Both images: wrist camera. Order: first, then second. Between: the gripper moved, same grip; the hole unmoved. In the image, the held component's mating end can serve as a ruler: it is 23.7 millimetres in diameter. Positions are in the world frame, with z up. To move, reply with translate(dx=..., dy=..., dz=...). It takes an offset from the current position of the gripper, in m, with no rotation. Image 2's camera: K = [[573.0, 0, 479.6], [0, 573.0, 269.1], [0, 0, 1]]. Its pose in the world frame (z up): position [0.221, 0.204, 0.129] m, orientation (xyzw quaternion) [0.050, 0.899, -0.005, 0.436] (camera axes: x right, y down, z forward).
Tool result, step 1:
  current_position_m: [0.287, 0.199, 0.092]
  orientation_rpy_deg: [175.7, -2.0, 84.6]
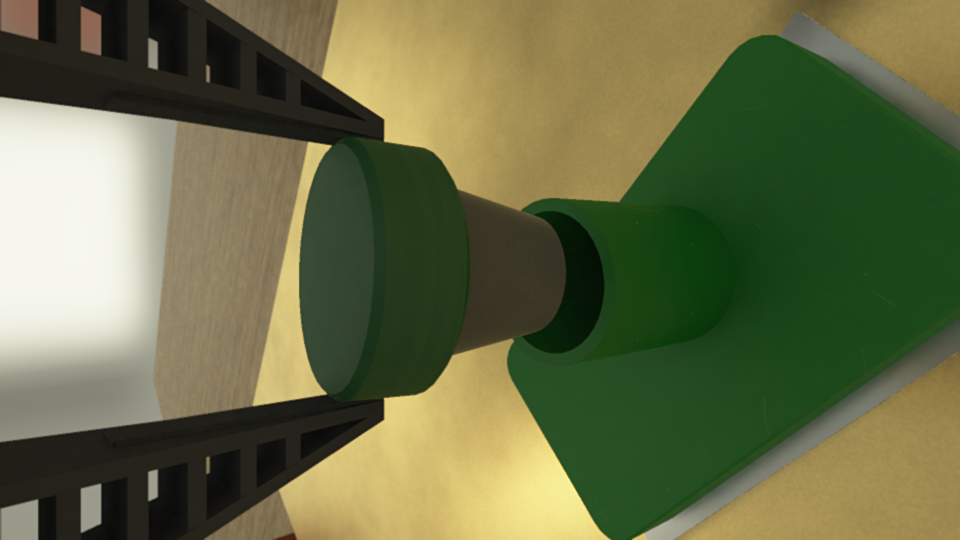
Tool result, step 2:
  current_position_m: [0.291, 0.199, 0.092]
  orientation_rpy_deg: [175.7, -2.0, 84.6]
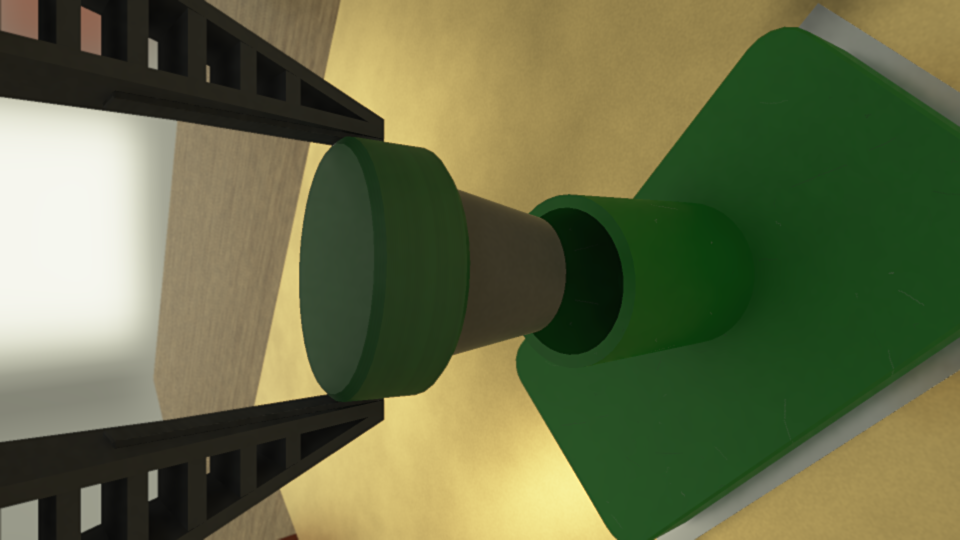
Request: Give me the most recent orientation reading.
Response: [175.7, -2.0, 84.6]
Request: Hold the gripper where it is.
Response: translate(dx=0.000, dy=0.000, dz=0.000)
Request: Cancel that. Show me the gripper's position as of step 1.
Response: [0.287, 0.199, 0.092]
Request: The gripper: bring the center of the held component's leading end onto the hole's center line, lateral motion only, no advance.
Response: translate(dx=0.002, dy=0.001, dz=0.000)
